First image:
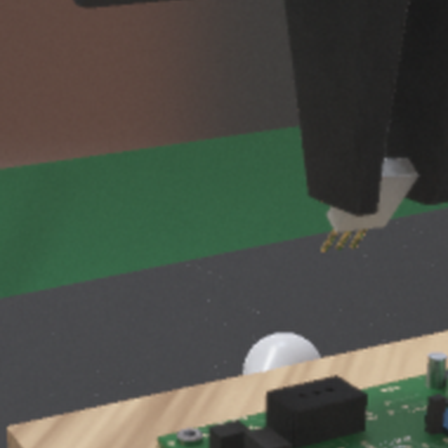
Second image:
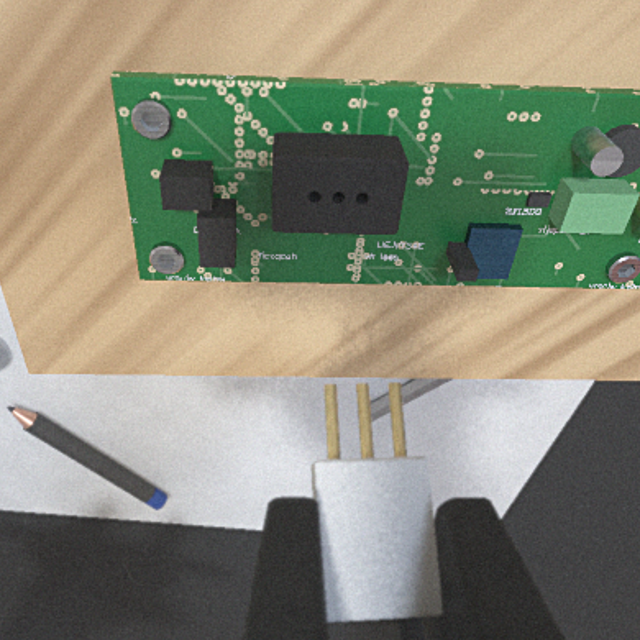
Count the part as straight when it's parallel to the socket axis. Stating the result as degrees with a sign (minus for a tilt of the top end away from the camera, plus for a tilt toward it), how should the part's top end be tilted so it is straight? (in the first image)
-28.5°
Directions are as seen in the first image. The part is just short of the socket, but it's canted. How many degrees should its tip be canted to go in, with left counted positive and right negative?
-21.2°
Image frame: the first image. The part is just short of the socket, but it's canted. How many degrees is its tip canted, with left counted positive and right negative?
+21.2°
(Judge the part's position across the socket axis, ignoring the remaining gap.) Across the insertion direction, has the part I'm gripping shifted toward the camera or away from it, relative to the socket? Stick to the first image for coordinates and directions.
It has shifted toward the camera.
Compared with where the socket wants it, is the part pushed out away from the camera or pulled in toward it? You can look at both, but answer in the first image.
Pulled in
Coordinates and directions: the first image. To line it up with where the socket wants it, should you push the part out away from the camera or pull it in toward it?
Push out
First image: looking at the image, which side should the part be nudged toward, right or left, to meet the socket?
left
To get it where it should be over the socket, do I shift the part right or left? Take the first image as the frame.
left
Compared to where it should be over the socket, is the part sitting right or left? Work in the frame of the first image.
right
